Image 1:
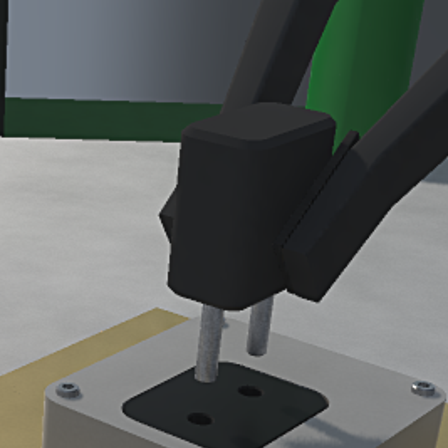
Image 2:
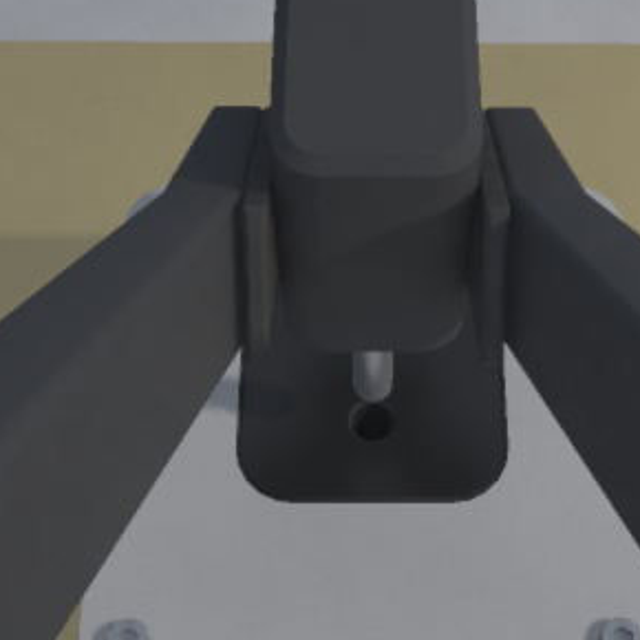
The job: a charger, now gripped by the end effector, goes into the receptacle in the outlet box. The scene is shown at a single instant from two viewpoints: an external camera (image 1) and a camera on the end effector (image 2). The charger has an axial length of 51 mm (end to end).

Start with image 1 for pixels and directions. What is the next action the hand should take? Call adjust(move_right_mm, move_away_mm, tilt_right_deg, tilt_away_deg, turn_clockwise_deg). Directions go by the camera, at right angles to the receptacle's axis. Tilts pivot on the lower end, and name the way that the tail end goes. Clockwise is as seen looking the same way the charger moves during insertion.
adjust(0.0, 0.0, 0, 0, 0)

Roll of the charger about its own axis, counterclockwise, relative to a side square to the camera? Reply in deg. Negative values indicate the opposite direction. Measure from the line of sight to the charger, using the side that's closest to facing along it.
-30
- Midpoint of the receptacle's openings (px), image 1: (226, 404)
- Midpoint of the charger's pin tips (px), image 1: (231, 366)
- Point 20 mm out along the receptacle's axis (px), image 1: (237, 316)
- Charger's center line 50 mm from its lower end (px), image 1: (260, 125)
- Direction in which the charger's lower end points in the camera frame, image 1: [-0.02, 0.88, 0.47]
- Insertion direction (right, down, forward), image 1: [-0.03, 0.88, 0.47]
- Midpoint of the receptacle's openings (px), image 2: (372, 350)
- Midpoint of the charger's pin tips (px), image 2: (372, 314)
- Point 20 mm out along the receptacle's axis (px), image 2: (373, 263)
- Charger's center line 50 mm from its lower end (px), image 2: (375, 32)
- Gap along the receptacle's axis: 8.8 mm
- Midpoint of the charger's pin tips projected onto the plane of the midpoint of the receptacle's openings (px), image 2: (372, 350)
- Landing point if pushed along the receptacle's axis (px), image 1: (226, 404)
